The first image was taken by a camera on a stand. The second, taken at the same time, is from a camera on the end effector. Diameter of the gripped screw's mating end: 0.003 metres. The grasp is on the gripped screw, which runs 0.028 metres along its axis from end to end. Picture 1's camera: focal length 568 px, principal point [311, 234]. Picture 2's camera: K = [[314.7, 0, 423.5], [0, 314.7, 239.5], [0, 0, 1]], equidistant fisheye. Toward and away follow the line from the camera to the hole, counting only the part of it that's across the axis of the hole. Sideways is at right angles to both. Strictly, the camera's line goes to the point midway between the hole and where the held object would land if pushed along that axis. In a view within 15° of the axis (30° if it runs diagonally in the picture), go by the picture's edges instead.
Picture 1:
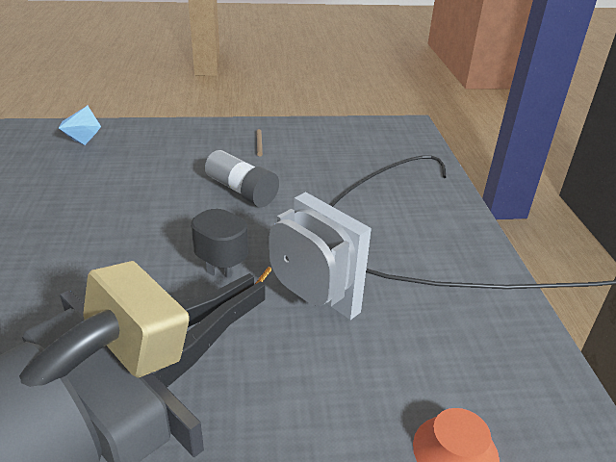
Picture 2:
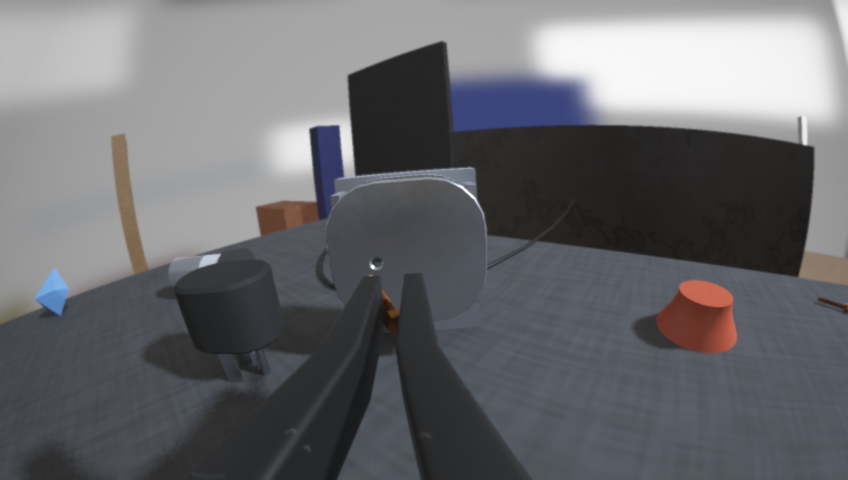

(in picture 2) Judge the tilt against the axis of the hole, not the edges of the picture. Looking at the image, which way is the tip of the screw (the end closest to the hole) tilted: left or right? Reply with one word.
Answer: left
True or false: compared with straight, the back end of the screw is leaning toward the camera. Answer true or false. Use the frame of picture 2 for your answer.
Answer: true
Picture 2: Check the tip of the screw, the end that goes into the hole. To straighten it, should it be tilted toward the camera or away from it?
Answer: Toward the camera
